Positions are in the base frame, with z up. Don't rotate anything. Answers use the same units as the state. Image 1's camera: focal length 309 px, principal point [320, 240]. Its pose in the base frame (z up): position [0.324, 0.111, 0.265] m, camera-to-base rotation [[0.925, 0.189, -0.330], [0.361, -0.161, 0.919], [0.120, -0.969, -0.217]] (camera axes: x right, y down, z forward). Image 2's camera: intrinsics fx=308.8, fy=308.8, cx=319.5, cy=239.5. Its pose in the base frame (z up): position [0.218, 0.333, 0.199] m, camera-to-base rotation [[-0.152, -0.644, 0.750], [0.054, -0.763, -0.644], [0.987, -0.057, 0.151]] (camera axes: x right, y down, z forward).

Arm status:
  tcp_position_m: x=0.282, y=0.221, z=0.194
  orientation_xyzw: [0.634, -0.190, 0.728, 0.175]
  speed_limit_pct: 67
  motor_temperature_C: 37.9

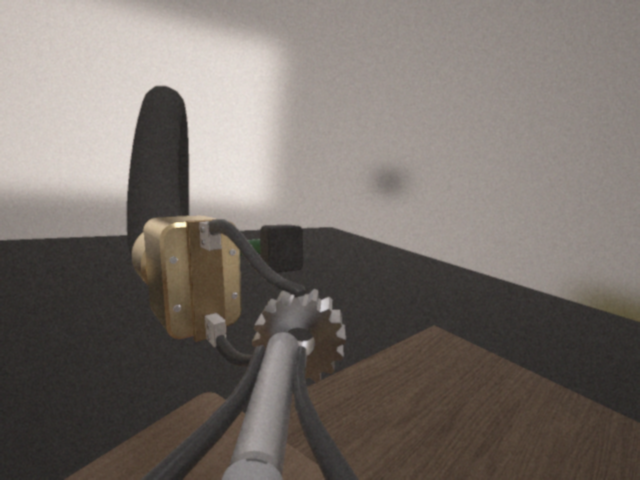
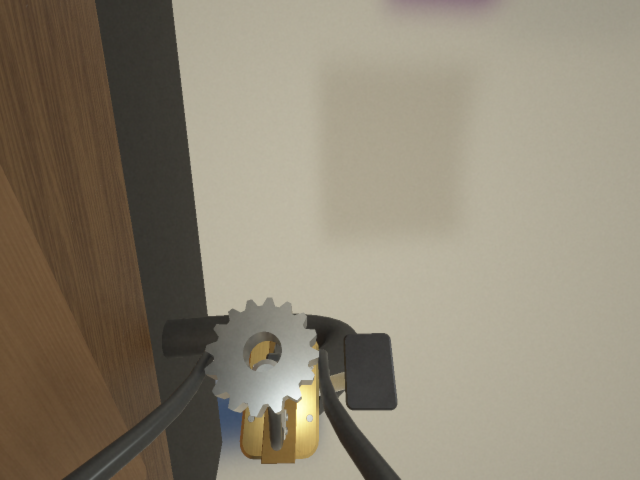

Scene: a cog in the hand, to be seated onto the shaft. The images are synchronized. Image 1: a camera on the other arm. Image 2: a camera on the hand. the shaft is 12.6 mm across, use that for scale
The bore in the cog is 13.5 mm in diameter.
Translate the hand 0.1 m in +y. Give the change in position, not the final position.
x=0.000, y=0.100, z=0.000
